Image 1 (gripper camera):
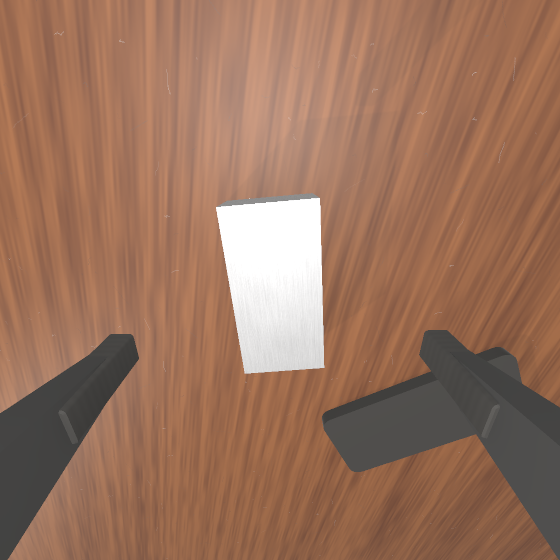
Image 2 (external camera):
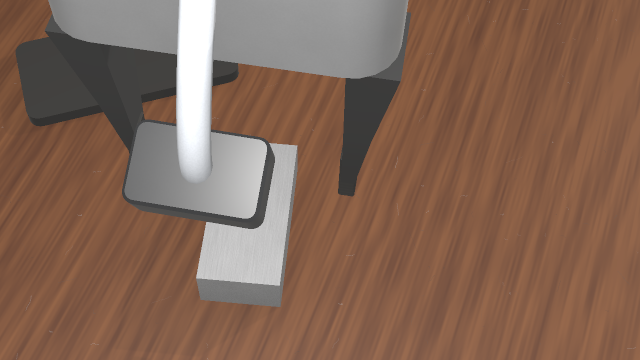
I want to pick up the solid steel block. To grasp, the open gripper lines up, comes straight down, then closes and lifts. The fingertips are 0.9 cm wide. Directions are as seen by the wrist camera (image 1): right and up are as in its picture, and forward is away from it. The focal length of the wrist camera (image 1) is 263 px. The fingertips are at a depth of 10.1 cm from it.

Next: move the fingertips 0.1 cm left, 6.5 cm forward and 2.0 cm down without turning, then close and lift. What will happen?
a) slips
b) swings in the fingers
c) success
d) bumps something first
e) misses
b

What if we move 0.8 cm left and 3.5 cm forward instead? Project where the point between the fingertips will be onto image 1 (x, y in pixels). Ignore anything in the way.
(264, 328)

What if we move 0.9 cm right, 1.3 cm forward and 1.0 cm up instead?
(300, 314)

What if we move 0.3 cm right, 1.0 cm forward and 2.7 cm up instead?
(285, 274)

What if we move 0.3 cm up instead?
(279, 337)

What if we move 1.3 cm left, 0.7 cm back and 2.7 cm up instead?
(243, 274)

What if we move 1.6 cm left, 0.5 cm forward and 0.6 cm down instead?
(240, 357)

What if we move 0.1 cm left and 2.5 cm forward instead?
(278, 332)

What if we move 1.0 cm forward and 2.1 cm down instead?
(279, 389)
